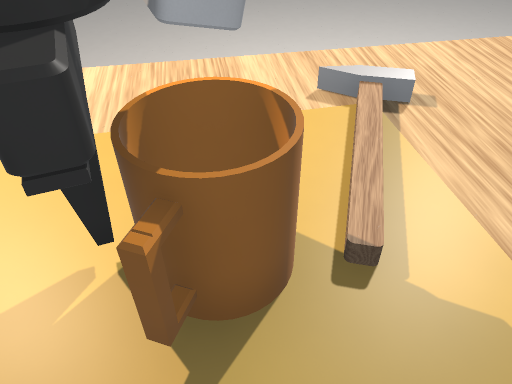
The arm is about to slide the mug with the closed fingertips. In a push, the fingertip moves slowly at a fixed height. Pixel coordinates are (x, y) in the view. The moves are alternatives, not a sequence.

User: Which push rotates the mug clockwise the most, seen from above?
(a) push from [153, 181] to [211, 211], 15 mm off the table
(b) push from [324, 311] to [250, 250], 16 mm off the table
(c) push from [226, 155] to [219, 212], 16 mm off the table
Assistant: (a)
